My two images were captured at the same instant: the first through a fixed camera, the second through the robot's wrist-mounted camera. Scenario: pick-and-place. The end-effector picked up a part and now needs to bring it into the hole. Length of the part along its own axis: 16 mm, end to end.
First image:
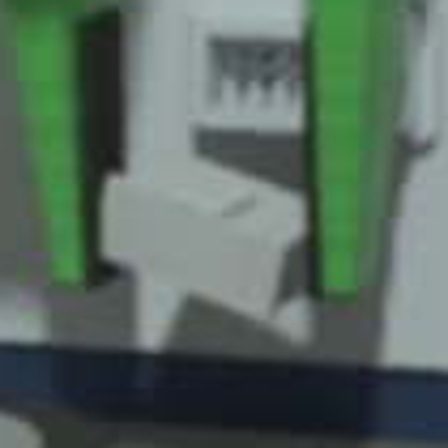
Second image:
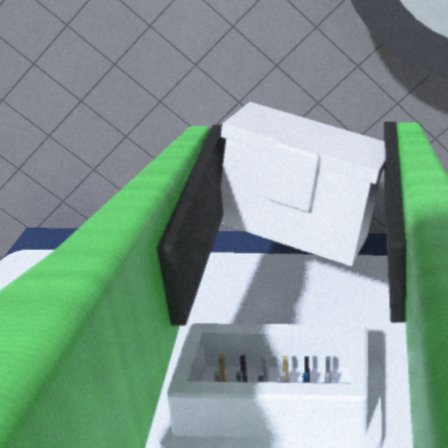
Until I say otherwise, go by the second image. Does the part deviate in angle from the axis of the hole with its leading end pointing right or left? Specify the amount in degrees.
left, 10°
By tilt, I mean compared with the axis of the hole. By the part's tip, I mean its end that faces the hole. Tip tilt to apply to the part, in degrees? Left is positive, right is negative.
-10°
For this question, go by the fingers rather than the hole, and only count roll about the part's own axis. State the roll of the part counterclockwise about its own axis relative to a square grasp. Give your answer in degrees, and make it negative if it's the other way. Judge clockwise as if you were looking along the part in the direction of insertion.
-15
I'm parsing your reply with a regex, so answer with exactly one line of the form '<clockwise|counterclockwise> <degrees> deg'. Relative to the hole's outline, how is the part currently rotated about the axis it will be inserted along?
clockwise 15 deg
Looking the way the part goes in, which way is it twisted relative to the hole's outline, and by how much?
Clockwise, 15°
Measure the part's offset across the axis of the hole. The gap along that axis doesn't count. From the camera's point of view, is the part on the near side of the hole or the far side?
The far side.
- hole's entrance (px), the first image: (295, 76)
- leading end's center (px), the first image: (255, 216)
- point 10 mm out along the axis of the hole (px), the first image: (269, 91)
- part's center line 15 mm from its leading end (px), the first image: (192, 247)
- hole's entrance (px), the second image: (272, 357)
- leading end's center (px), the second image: (293, 230)
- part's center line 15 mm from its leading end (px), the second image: (308, 141)
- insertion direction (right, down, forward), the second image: [-0.02, 0.91, 0.42]
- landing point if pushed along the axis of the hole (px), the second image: (295, 289)
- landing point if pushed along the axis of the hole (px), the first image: (283, 196)
